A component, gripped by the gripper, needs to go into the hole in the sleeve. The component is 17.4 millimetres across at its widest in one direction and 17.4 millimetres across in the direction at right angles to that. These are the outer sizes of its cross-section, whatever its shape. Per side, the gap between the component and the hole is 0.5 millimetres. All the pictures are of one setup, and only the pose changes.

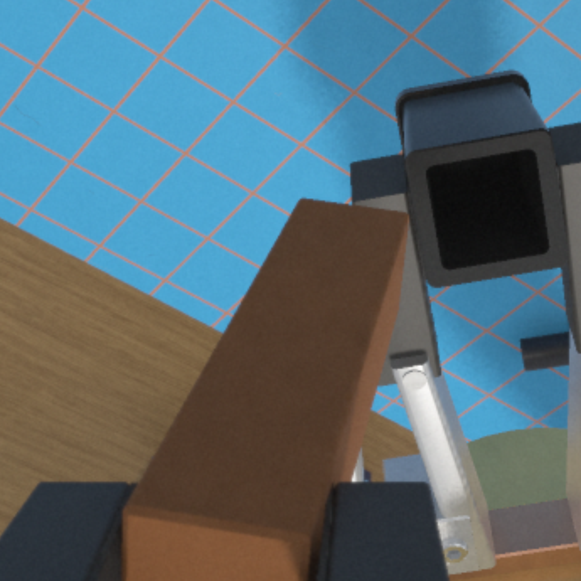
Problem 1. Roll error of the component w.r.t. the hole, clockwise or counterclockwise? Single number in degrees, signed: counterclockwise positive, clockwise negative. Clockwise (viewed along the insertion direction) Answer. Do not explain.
-16
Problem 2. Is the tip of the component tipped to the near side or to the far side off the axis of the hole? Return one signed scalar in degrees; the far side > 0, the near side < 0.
-4
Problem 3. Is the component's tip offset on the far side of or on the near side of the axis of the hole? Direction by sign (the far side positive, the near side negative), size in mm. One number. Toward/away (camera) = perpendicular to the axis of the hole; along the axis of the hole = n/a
1.4
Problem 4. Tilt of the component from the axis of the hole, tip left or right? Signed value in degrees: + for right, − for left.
7
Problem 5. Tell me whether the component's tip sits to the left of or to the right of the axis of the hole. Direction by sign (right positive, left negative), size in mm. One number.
-22.9

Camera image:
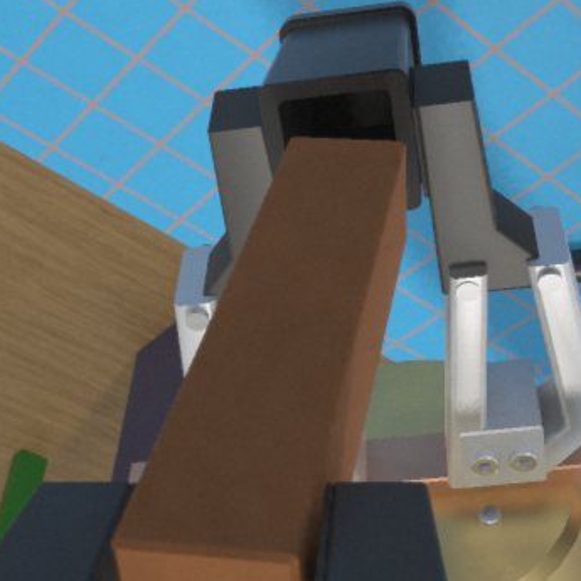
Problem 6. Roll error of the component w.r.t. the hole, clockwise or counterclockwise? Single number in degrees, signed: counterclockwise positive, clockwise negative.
-7
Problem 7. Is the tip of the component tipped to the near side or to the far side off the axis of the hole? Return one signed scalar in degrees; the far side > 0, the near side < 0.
-11
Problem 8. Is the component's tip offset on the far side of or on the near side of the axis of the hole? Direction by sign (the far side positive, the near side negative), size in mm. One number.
0.9
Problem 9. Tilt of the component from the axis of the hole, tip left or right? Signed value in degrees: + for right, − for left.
4
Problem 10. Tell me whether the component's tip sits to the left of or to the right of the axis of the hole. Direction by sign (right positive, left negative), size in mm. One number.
2.5
